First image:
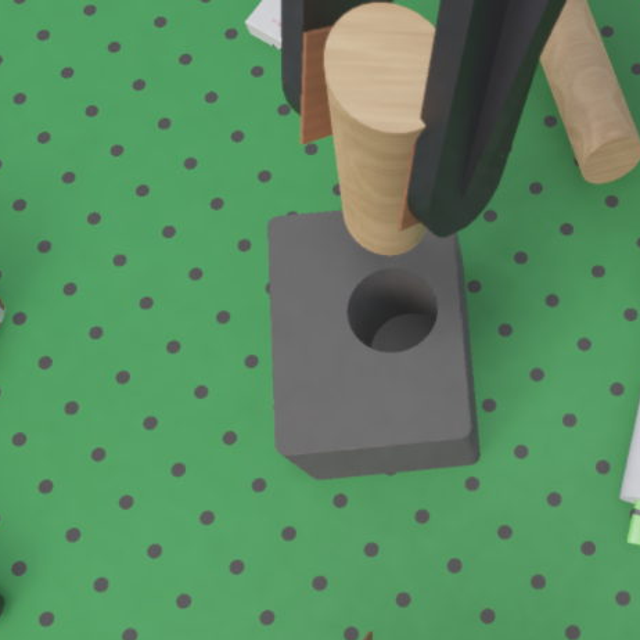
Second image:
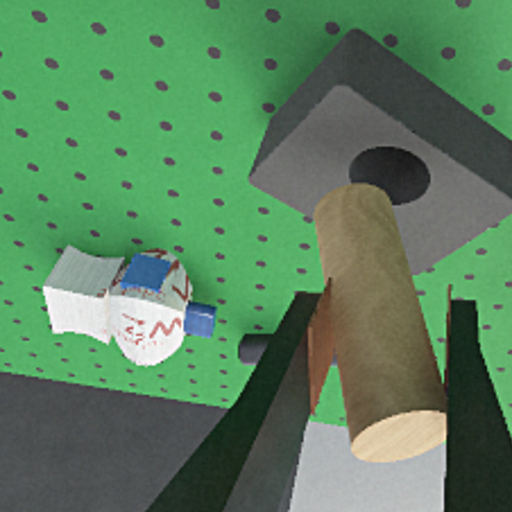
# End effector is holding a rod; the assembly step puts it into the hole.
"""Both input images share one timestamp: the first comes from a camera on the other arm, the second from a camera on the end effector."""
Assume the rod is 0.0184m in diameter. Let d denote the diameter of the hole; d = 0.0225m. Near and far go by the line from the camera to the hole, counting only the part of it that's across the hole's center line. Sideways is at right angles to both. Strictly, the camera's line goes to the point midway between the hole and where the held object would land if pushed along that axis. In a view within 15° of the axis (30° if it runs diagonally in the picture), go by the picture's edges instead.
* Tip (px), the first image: [386, 213]
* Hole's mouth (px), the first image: [392, 309]
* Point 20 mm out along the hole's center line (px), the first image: [374, 268]
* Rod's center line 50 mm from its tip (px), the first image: [389, 86]
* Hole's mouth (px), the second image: [389, 177]
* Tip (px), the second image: [352, 211]
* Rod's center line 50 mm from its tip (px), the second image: [397, 411]
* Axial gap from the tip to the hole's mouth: 22.8 mm
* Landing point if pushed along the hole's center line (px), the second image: [365, 148]
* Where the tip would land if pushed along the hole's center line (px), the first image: [405, 267]
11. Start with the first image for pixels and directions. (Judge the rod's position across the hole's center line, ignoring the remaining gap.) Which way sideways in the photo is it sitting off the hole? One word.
right
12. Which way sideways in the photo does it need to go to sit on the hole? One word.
left
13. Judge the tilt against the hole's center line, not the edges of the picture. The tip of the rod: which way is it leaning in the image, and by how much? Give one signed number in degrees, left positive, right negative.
7.3°
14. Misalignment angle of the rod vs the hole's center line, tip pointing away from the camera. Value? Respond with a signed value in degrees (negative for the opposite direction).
16.0
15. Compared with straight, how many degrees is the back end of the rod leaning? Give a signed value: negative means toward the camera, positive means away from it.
-16.0°
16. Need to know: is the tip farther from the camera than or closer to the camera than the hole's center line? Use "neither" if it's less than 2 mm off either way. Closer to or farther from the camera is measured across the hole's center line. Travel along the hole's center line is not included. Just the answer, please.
Farther
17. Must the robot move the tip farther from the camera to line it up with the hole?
No
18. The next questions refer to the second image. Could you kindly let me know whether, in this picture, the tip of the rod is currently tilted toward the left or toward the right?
The tip is tilted toward the left.
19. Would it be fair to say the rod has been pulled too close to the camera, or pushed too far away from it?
pulled
